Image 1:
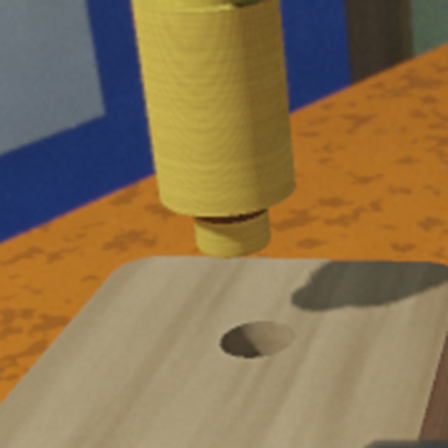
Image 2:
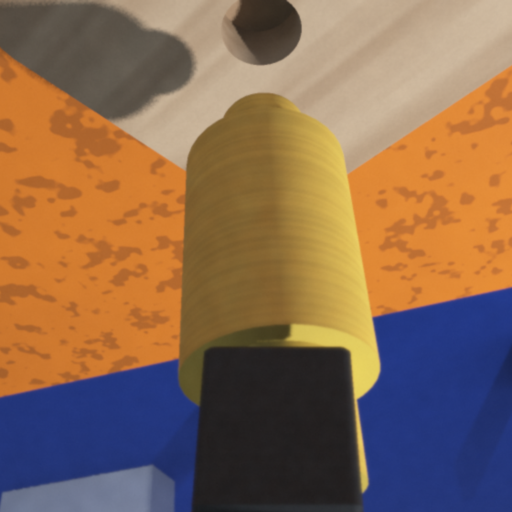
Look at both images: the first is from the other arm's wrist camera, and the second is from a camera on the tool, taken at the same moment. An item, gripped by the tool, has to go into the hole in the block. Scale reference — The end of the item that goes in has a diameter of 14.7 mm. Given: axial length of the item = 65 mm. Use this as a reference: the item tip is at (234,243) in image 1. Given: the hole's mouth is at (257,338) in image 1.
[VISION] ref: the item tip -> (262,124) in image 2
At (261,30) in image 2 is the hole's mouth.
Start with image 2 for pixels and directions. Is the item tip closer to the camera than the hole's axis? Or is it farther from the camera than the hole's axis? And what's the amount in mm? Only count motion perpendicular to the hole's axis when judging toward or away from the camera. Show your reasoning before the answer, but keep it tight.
Image 2: tip at (262,124), hole at (261,30)
Image 1: tip at (234,243), hole at (257,338)
Let g be the gap along the axis, d the offset away from image 2's camera, and s the offset to the right in image 2
s ≈ -1.3 mm
In image 2 it looks 15.6 mm out along the axis: 0.54 g + 0.84 d + 0.01 s = 15.6
In image 1 it looks 19.6 mm out along the axis: 0.88 g + 0.41 d - 0.25 s = 19.6
Solving: g = 18.9 mm, d = 6.4 mm
Answer: Farther, 6.4 mm
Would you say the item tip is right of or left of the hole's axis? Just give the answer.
Left
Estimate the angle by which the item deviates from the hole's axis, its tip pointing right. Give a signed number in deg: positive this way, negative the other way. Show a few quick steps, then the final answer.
Tip at (262,124)
30 mm back along its center line: (271,256)
If it were straight, that would be at (273,257)
The difference has a component of 2.2 px left
At about 6.68 px/mm, that's 2.2 / 6.68 = 0.3 mm
Its back end leans asin(0.3 / 30) = 1° that way, so its tip points right
Answer: 1
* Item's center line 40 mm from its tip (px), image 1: (212,49)
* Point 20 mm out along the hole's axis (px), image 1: (246,250)
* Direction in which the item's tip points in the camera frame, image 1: [0.02, 0.91, 0.42]
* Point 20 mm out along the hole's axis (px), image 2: (268,99)
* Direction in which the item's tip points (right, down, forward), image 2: [-0.06, -0.79, 0.61]
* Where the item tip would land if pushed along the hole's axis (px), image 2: (257,60)
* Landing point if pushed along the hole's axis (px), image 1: (245,326)
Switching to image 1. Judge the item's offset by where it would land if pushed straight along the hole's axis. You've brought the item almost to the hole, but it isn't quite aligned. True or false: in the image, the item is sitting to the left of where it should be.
True
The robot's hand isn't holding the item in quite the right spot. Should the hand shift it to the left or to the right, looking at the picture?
It should shift it to the right.
